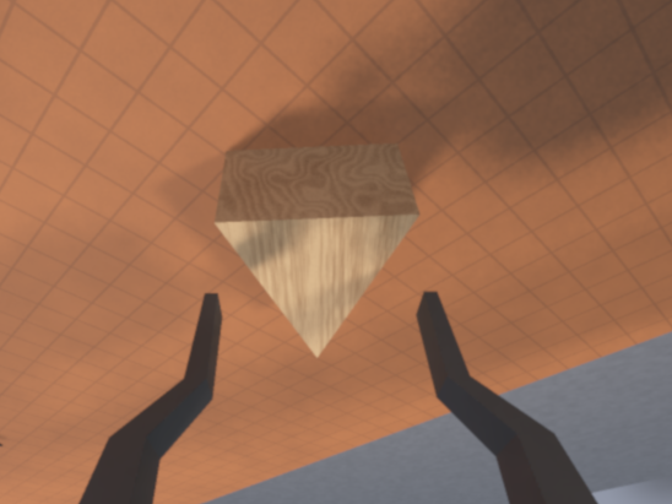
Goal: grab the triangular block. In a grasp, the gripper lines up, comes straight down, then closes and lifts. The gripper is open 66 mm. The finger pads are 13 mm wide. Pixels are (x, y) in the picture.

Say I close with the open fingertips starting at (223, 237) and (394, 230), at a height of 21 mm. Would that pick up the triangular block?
Yes.
